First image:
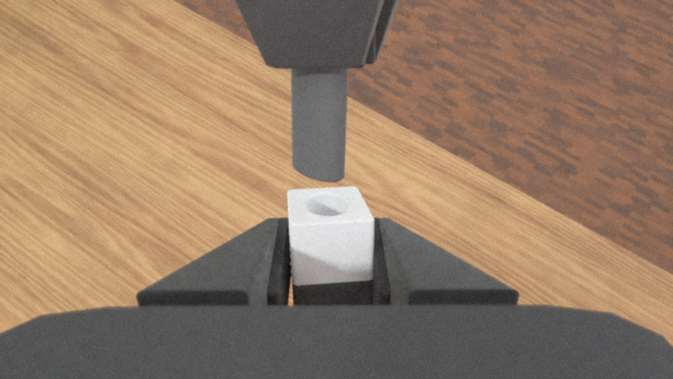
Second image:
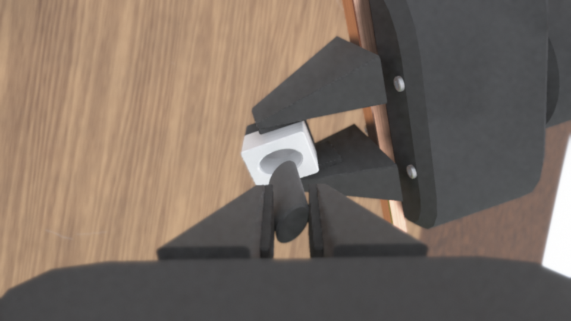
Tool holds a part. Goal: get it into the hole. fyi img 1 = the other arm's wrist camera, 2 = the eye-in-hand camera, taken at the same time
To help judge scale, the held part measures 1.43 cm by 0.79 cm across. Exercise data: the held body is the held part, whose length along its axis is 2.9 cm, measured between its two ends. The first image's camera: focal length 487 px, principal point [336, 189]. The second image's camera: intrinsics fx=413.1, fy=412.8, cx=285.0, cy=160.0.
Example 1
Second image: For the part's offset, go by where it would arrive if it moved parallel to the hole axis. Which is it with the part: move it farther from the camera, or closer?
Move it closer to the camera, 2 mm.
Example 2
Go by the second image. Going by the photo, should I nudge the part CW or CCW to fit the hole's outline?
Nudge it 40° CW.
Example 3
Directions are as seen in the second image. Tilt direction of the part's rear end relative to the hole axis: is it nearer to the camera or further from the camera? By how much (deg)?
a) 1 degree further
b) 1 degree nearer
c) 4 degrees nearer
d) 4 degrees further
c
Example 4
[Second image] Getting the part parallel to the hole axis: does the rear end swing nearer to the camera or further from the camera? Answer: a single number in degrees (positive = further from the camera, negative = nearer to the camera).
4
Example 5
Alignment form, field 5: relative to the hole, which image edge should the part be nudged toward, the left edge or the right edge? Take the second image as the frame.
Left edge
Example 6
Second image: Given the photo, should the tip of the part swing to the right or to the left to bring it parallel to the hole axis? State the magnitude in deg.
6 degrees right
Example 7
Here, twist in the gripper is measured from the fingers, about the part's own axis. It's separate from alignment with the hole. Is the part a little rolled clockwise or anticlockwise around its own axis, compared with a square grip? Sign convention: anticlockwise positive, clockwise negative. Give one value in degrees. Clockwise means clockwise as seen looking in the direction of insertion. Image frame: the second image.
-30
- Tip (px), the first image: [317, 173]
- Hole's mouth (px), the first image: [327, 203]
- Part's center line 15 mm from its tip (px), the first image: [318, 106]
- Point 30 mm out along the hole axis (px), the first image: [323, 65]
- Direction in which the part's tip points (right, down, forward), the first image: [-0.03, 0.91, 0.41]
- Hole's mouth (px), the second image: [280, 162]
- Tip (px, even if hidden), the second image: [282, 177]
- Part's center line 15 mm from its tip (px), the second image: [287, 199]
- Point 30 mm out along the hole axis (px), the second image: [278, 212]
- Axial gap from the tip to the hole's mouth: 7 mm
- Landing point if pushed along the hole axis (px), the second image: [282, 166]
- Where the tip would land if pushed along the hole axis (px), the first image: [318, 203]
